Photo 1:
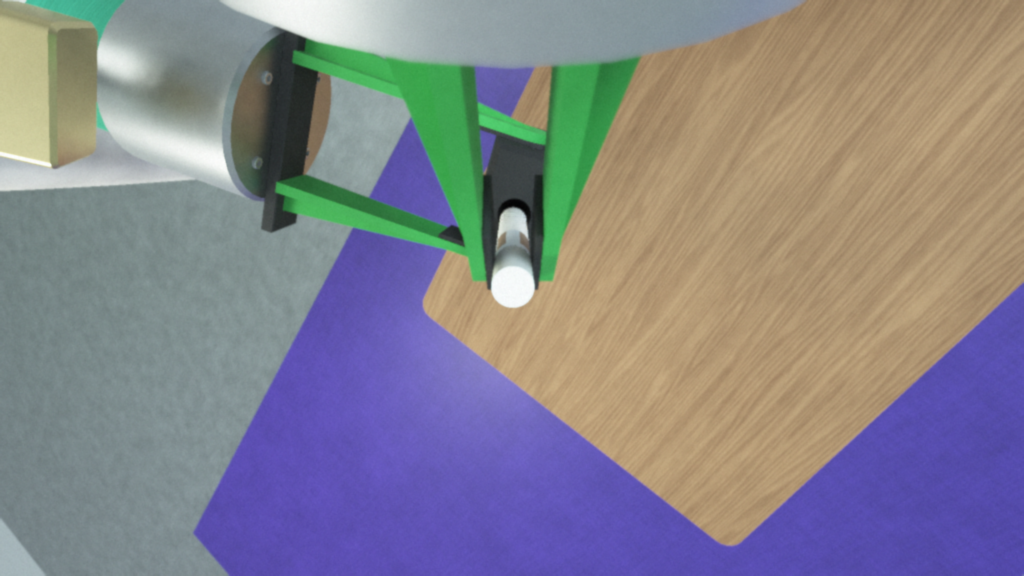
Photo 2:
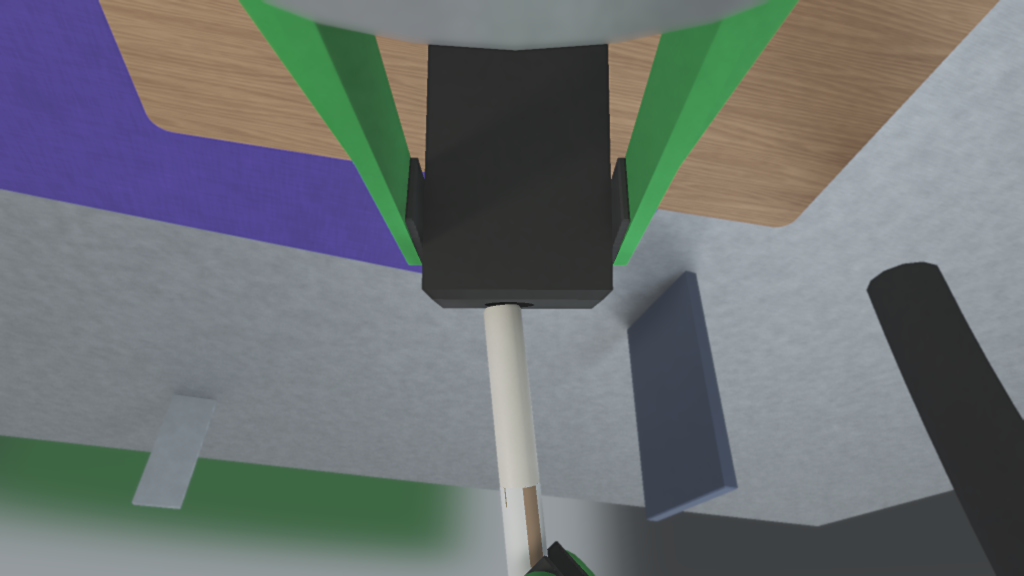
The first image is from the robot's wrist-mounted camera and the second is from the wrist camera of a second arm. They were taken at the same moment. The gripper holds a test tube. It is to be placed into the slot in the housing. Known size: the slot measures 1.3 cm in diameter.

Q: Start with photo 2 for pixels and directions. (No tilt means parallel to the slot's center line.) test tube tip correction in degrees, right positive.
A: 6
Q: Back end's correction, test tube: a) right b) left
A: b
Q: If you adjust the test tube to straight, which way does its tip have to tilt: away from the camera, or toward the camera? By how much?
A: Toward the camera, 2 degrees
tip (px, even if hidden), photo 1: (513, 220)
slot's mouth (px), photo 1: (514, 214)
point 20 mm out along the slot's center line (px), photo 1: (514, 230)
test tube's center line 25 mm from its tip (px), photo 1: (513, 233)
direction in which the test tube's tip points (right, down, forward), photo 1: [0.00, -0.29, 0.96]
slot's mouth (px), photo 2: (509, 304)
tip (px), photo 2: (502, 307)
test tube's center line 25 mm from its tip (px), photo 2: (511, 404)
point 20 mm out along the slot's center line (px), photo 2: (509, 382)
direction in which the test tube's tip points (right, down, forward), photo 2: [-0.10, -0.98, 0.17]
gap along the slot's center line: 0.6 mm
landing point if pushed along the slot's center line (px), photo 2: (502, 304)
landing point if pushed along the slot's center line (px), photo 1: (513, 219)
